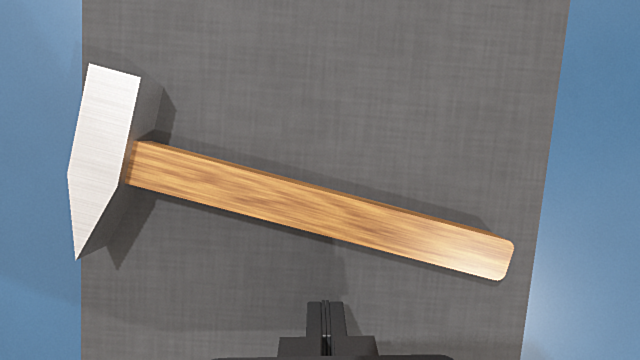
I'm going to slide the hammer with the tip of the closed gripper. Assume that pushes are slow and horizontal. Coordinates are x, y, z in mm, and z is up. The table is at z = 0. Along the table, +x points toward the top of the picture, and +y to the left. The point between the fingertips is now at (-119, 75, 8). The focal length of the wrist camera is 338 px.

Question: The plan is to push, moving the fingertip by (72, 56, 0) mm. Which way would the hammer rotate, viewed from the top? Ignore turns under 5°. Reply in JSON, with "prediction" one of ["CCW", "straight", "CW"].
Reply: {"prediction": "CCW"}

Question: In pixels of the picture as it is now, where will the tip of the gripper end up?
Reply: (215, 178)

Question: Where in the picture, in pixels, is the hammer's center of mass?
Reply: (140, 156)

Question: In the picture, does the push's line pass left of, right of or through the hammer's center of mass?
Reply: Right of it

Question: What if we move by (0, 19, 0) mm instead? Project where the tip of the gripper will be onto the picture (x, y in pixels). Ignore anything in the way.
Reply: (290, 314)
